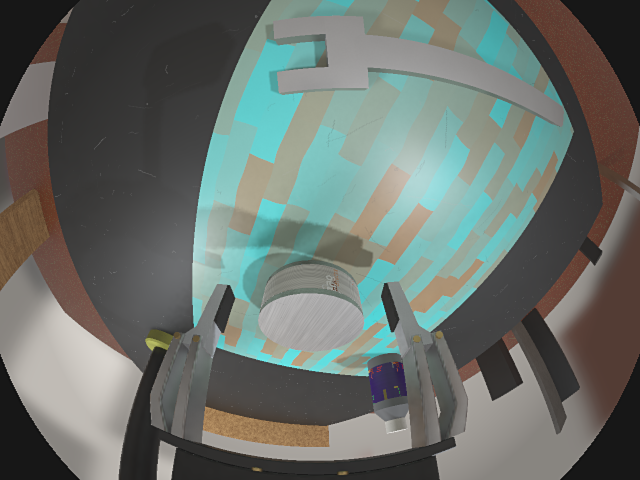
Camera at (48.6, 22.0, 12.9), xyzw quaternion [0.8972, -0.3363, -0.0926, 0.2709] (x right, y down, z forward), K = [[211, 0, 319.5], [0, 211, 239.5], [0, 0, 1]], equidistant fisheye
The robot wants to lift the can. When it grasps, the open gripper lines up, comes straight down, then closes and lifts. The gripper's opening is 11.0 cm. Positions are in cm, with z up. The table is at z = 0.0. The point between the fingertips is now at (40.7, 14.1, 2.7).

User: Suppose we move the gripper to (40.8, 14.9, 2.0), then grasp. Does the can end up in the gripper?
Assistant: No

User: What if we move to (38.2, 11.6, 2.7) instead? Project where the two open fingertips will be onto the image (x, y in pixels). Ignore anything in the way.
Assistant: (241, 318) and (370, 318)
